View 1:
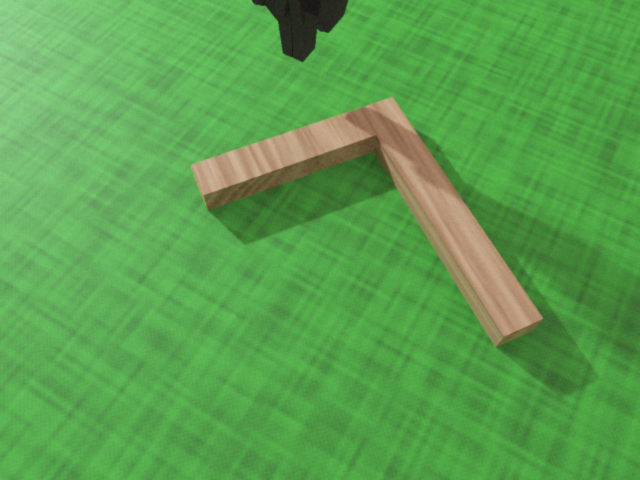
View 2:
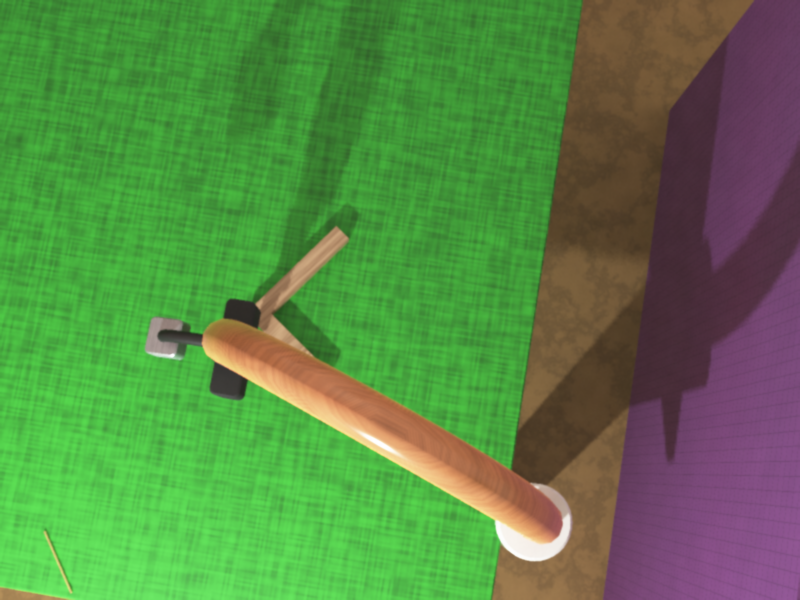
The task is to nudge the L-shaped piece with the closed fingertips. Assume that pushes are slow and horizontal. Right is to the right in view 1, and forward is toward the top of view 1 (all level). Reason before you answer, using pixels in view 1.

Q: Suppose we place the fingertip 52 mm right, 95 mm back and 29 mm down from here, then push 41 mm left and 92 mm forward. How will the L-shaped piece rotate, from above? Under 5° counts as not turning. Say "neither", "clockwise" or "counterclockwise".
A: Center of mass: (375, 188)
Path: (392, 216) to (316, 89)
The line of the push goes through the center of mass.
That leaves almost no lever to turn it.
Answer: neither
